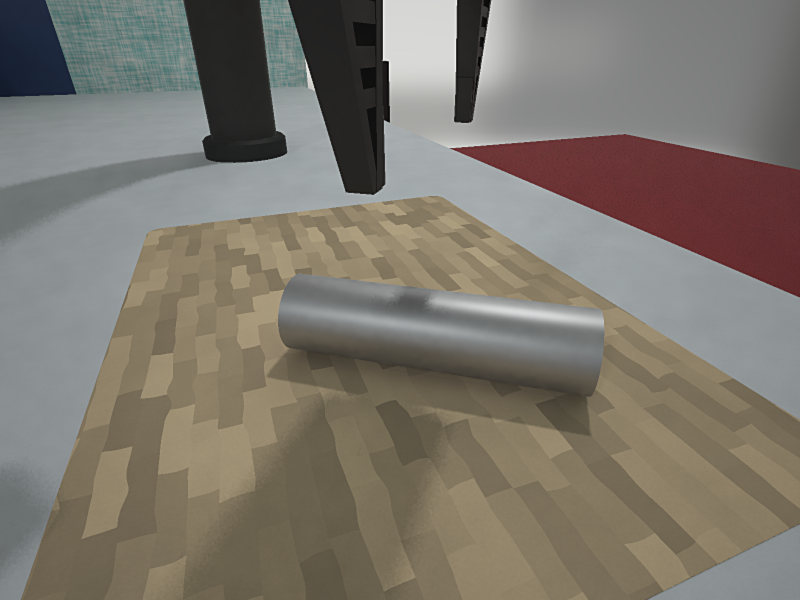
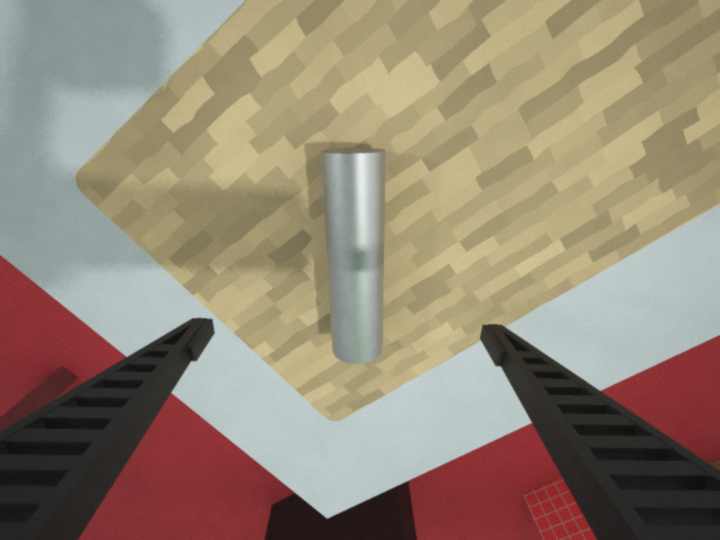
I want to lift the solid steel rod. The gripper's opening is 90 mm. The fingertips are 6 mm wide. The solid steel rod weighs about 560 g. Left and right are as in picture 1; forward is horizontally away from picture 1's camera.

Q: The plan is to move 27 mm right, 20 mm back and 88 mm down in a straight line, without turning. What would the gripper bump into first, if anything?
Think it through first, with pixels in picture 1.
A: Path of the gripper's tip: (430, 144) to (506, 423)
Height above the table: 79 mm to -9 mm
After 85 mm, a finger hits the table at (521, 329).
Answer: The table
